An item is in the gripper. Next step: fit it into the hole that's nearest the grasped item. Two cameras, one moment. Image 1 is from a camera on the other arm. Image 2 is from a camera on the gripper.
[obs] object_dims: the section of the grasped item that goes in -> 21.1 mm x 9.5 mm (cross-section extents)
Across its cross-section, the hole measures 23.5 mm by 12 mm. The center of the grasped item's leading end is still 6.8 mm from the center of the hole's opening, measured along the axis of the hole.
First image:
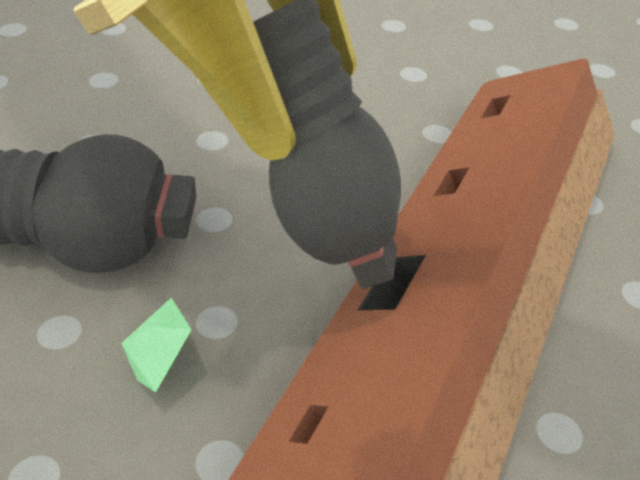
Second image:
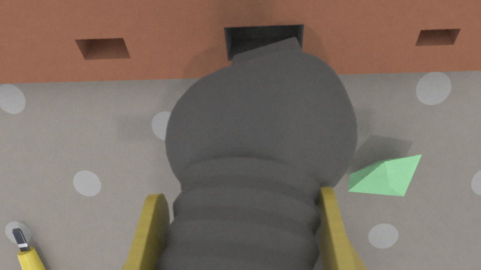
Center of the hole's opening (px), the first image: [392, 282]
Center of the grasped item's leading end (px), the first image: [380, 268]
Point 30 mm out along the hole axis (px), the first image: [351, 199]
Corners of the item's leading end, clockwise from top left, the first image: [369, 259], [397, 249], [393, 279], [363, 289]
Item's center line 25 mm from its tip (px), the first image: [344, 193]
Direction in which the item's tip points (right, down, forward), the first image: [0.43, 0.85, 0.30]
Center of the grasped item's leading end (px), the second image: [270, 56]
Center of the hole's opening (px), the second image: [263, 43]
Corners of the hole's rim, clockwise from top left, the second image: [226, 29], [301, 26], [299, 57], [229, 59]
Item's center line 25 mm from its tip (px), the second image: [259, 120]
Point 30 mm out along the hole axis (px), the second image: [263, 110]
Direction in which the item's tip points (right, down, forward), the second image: [0.16, -0.81, 0.56]
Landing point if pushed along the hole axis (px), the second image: [270, 43]
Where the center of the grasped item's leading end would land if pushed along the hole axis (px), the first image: [389, 286]

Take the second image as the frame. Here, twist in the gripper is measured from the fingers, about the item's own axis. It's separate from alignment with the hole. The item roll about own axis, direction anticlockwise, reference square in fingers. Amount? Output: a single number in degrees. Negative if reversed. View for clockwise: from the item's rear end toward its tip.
25

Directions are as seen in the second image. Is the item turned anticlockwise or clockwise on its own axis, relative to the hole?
Anticlockwise

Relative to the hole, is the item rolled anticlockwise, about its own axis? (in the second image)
Yes

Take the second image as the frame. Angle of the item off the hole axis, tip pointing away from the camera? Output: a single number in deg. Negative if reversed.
-5

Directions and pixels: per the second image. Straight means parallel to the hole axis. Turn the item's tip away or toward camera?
away

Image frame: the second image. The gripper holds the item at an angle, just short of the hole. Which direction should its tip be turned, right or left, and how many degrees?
Left, 7 degrees

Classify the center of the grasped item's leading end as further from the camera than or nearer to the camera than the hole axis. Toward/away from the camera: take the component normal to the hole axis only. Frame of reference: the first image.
Nearer
